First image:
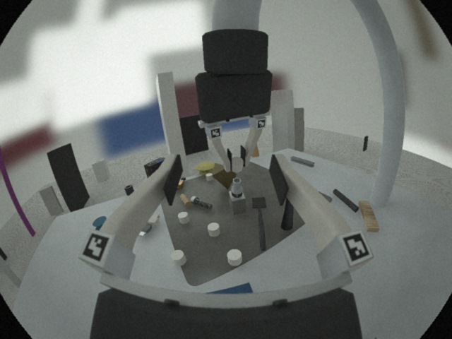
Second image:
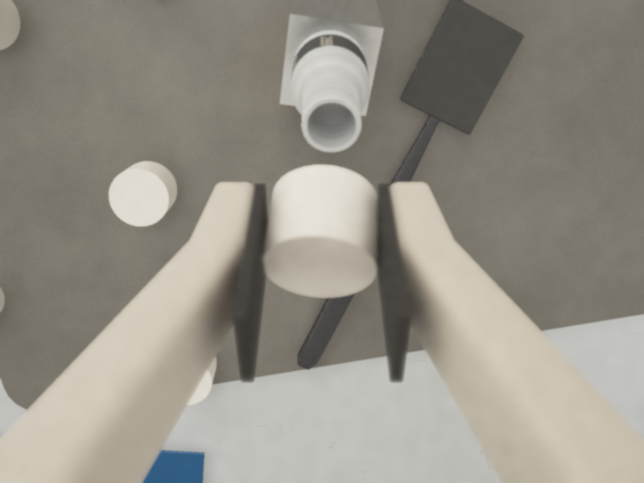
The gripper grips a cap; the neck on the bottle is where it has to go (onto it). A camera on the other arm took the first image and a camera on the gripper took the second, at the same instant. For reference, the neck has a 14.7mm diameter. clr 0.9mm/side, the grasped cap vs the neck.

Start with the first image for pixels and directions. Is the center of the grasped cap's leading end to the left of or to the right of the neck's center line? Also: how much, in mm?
1.3 mm left
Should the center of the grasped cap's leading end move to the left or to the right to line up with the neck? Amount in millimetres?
1.3 mm right
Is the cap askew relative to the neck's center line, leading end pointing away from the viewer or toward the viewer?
Away
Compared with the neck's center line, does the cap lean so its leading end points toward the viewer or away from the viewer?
Away
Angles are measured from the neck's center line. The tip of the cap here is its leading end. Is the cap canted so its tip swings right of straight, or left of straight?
Left
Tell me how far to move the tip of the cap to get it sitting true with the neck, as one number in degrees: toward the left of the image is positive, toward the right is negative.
-4°
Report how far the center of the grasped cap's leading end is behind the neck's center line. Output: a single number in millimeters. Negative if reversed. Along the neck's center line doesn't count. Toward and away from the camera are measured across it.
-1.4
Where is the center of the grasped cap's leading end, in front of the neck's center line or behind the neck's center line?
In front
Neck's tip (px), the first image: [237, 180]
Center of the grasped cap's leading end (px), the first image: [236, 167]
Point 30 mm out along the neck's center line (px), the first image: [237, 168]
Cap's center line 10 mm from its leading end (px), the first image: [236, 164]
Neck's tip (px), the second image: [331, 125]
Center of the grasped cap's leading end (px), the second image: [325, 199]
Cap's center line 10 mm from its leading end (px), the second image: [321, 240]
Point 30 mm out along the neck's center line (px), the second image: [333, 188]
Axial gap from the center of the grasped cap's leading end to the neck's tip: 33.2 mm
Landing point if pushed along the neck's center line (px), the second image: [324, 128]
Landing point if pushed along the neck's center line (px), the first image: [236, 180]
